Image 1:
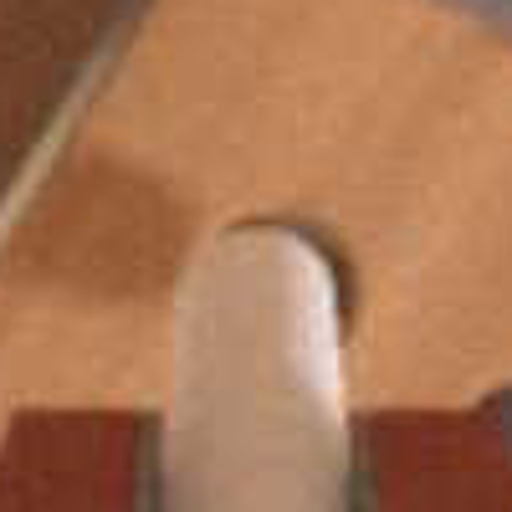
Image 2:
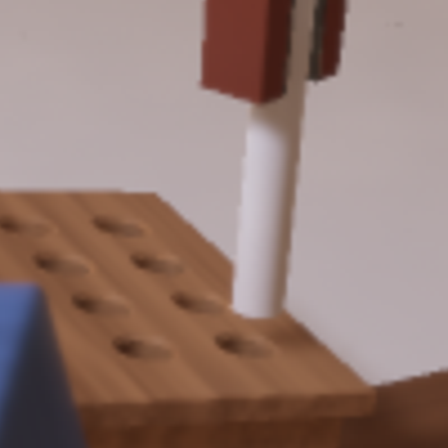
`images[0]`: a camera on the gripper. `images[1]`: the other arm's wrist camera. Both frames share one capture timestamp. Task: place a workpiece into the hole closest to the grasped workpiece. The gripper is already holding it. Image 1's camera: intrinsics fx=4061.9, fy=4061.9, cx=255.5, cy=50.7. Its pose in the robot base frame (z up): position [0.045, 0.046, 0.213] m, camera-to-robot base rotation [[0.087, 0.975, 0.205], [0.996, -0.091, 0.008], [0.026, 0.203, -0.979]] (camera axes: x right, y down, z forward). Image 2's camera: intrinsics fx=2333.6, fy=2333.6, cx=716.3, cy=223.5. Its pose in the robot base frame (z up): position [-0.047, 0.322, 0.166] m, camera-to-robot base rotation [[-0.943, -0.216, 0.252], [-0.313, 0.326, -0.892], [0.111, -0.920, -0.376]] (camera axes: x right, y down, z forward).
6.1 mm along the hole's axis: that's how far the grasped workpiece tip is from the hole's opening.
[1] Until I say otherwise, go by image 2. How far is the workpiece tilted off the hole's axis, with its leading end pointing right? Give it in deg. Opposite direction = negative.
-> 5
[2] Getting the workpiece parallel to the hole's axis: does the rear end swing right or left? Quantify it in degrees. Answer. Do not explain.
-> 5° right
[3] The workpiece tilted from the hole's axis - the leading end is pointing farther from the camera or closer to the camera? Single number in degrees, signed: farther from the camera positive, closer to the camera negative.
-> 4
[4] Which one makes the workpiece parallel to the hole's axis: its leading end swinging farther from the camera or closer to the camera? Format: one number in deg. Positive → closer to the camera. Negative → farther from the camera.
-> 4
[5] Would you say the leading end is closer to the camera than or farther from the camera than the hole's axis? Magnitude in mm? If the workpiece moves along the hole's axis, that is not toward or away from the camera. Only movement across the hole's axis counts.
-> 0.3 mm closer
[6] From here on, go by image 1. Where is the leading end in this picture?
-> (255, 302)
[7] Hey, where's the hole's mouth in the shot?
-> (269, 293)
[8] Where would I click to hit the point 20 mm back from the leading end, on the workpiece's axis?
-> (255, 403)
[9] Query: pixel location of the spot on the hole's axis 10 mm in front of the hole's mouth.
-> (248, 331)
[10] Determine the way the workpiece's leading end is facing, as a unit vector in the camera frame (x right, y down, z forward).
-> [0.00, -0.16, 0.99]
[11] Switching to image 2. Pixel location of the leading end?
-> (258, 307)
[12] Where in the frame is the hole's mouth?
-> (246, 344)
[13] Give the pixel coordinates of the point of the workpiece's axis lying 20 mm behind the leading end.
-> (270, 179)
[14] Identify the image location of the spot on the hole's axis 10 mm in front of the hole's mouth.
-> (258, 281)
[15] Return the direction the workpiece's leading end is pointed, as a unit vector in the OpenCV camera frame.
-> [-0.16, 0.92, 0.37]
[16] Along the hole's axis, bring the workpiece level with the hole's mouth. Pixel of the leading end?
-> (250, 346)
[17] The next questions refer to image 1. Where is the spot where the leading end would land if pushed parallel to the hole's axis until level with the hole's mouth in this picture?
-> (268, 279)
